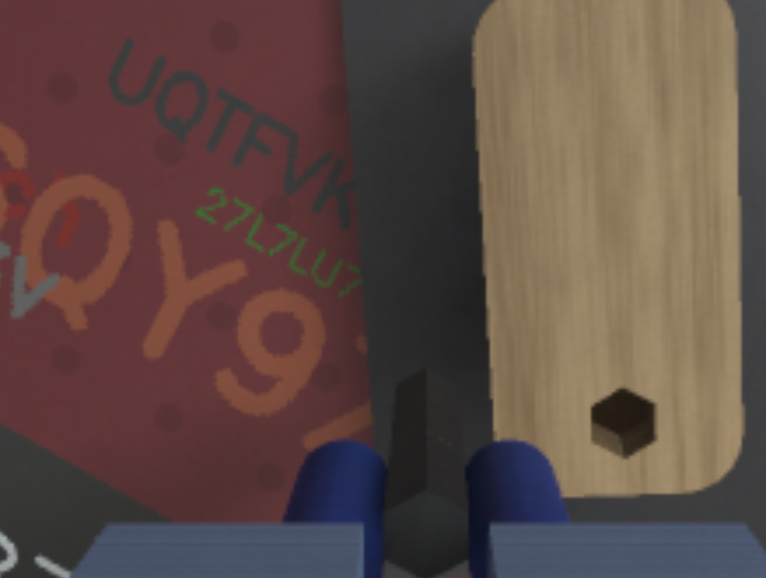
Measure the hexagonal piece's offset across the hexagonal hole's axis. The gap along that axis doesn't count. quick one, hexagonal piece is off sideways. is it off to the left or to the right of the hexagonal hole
to the left

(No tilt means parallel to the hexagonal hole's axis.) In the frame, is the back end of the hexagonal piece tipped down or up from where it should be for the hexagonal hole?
down

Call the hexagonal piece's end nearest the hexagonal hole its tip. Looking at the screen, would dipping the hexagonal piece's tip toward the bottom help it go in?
Yes

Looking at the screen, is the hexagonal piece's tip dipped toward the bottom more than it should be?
No

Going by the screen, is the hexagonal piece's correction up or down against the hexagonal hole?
The correction is down on the screen.

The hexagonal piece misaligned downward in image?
No

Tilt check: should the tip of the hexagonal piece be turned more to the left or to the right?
right

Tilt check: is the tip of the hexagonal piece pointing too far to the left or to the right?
left

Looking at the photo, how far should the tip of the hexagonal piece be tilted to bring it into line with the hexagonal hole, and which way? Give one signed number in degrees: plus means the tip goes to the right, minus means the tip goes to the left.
6°
